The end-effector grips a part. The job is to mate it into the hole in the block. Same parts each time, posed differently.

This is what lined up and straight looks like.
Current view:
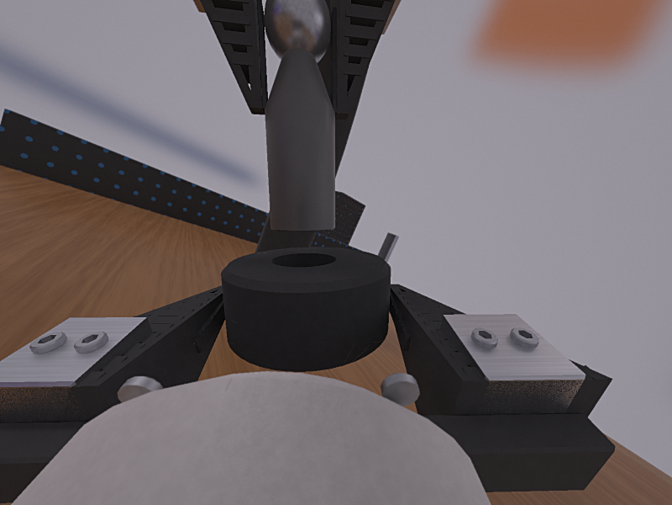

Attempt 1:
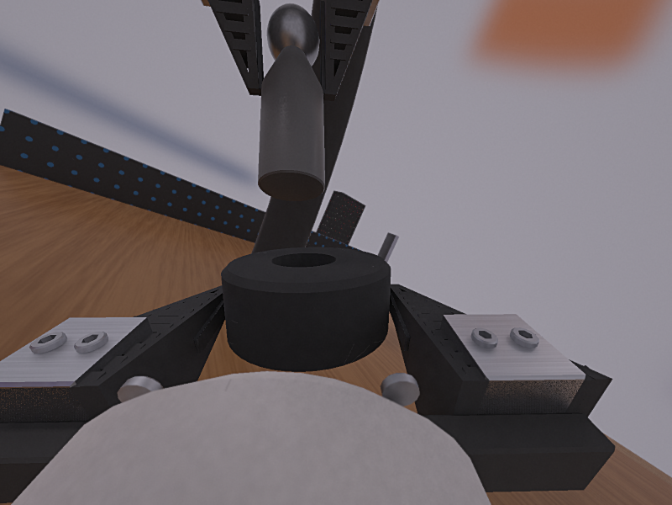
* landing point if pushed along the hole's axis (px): (294, 259)

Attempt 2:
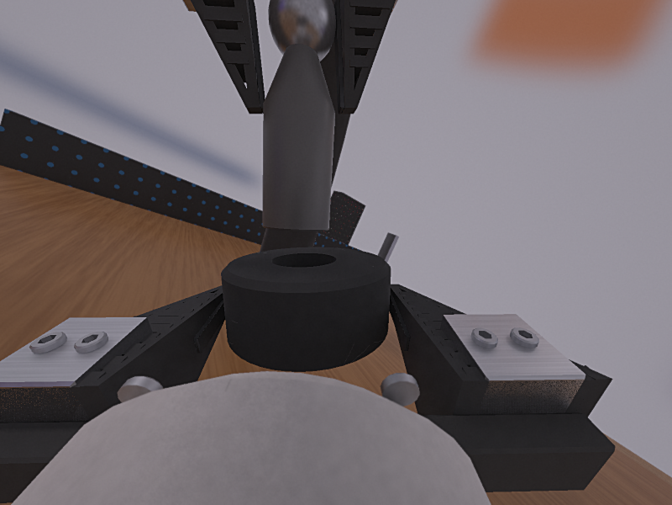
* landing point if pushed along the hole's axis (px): (297, 260)

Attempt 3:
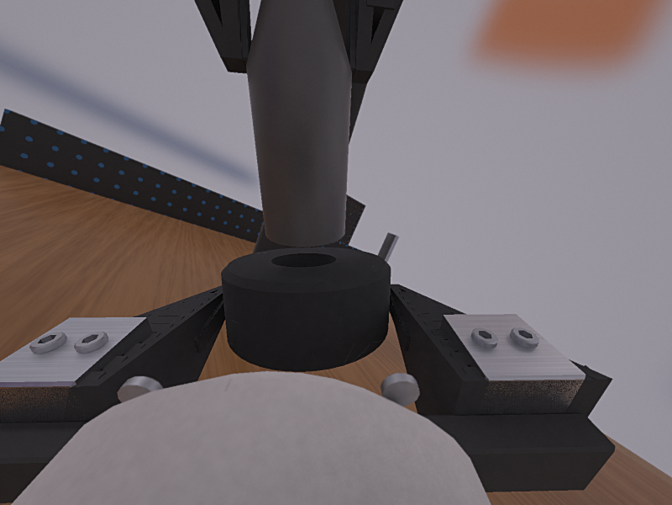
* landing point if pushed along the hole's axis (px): (306, 270)

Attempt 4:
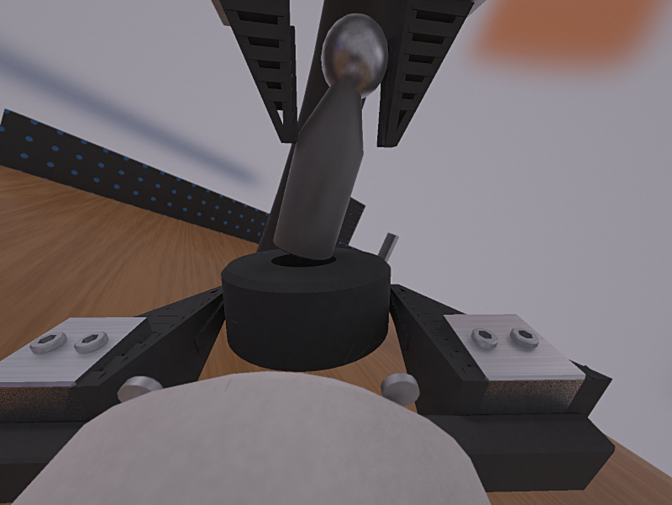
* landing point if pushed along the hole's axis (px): (303, 257)

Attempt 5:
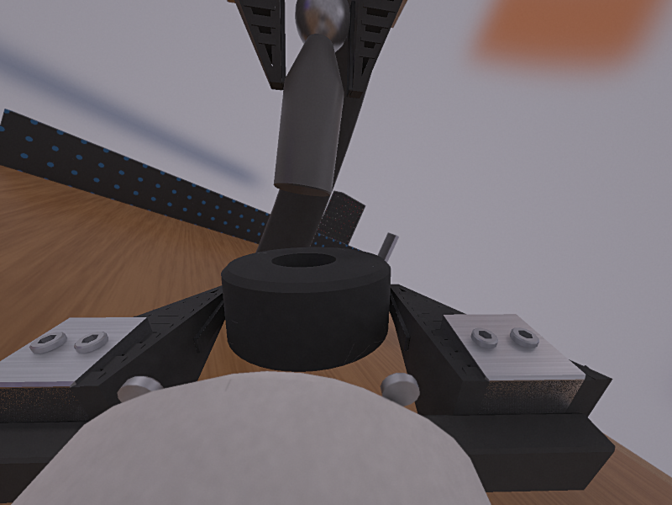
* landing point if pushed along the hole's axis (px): (304, 253)

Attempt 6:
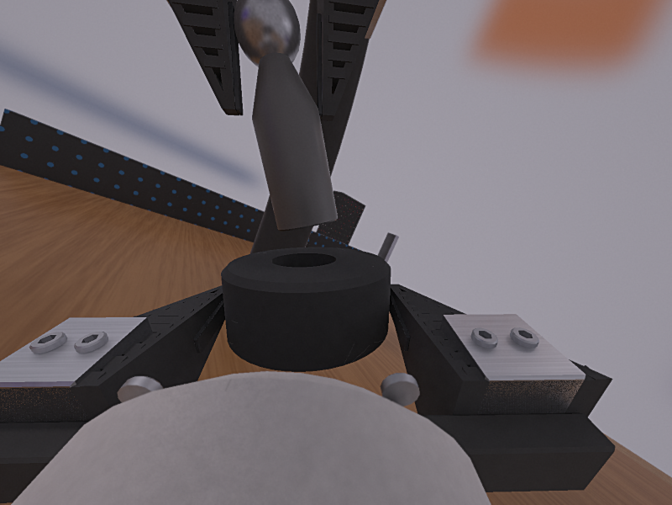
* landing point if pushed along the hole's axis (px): (309, 256)

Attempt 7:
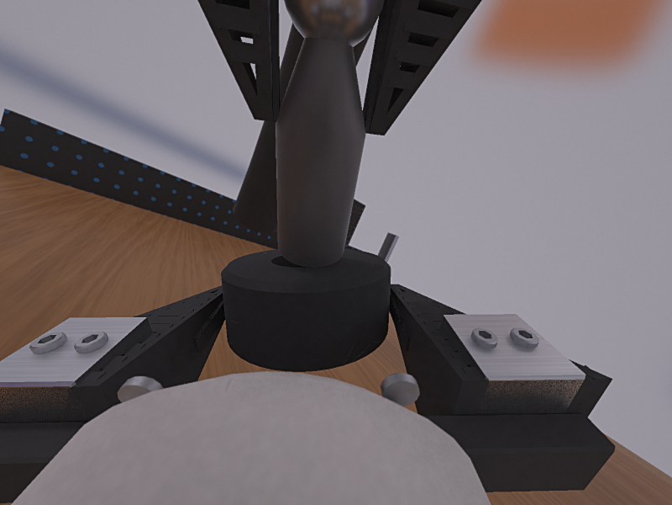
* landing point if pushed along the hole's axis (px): (311, 261)
